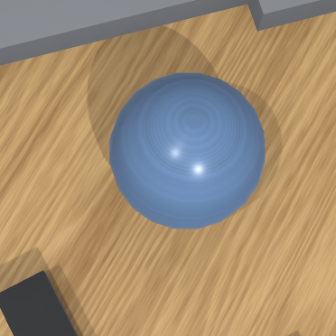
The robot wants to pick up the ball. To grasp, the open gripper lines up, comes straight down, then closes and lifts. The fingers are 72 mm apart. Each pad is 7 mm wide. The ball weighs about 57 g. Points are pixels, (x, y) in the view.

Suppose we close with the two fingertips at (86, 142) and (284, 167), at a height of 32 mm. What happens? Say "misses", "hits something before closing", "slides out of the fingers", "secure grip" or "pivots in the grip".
secure grip
